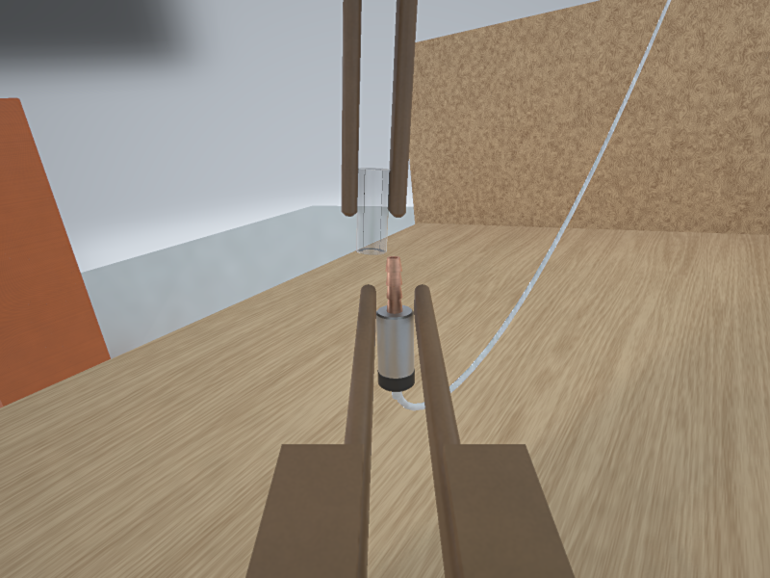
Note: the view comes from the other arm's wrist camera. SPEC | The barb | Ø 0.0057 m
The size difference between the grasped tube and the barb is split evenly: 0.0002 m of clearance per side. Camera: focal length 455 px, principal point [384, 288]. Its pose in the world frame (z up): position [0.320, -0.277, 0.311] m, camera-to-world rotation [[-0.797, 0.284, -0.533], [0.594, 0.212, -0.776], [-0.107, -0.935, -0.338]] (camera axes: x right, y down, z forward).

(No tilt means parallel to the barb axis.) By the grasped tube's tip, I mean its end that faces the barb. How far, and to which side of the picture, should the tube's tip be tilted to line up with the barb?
4.0° to the right
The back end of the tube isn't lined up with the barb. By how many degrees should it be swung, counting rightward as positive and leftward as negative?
-4.0°
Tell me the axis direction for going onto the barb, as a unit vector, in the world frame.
[0.07, -0.03, -1.00]
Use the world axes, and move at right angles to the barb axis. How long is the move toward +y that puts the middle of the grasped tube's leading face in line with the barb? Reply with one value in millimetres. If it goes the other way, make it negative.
10.3
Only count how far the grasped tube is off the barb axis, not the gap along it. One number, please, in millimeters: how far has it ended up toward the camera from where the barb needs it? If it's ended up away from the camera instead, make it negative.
-7.3 mm
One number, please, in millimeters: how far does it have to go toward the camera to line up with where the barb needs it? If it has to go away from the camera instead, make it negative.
+7.3 mm
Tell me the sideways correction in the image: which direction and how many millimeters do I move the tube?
Right, 7.5 mm
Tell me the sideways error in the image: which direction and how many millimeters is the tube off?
Left, 7.5 mm
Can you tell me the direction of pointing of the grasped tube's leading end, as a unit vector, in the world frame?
[0.13, -0.08, -0.99]
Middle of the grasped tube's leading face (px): [371, 251]
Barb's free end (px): [393, 257]
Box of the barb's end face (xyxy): [386, 256, 400, 259]
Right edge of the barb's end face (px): [400, 257]
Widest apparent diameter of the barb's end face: 13 px
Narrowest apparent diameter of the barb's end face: 3 px
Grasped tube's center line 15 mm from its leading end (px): [372, 208]
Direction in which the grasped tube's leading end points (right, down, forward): [-0.04, 0.94, 0.33]
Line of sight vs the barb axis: 74.9°
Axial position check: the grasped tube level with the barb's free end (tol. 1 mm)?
Yes
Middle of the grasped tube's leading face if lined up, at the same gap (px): [393, 256]
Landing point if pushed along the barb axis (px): [371, 252]
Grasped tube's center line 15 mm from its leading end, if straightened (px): [369, 208]
